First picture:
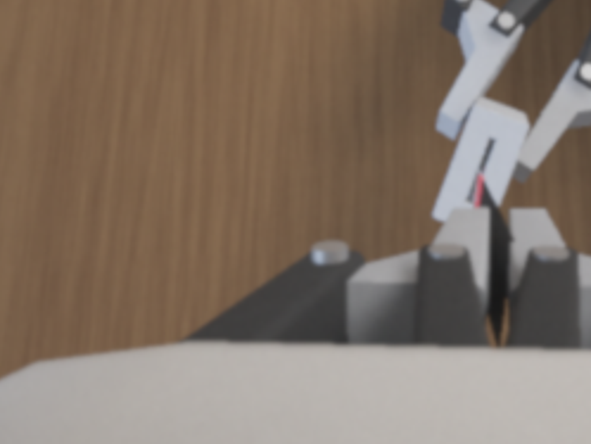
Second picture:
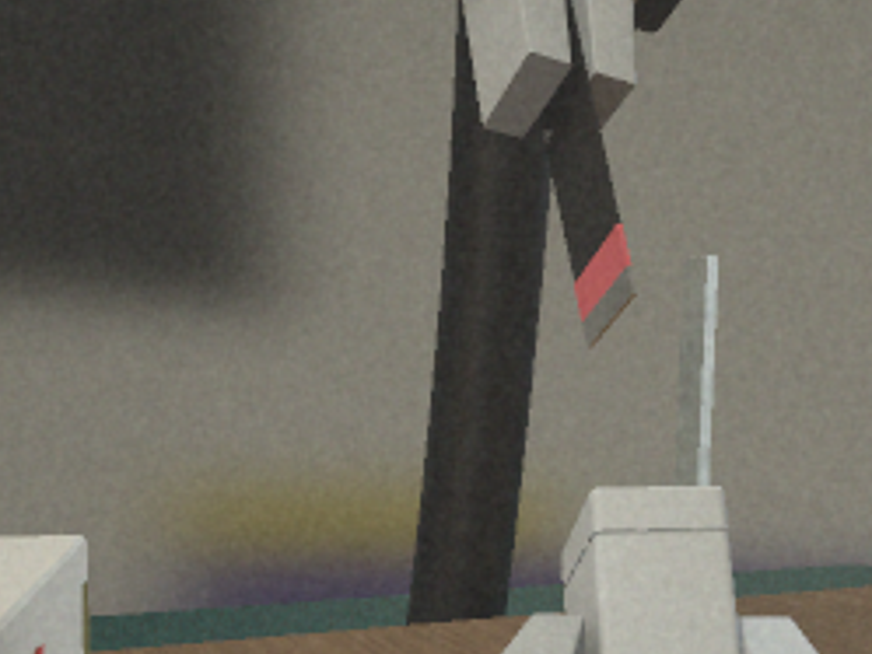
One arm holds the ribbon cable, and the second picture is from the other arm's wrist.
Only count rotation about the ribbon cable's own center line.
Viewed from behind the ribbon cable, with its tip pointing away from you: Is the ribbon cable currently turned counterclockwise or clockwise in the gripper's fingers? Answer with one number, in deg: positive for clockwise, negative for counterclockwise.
7
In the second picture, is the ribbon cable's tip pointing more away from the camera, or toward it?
Toward
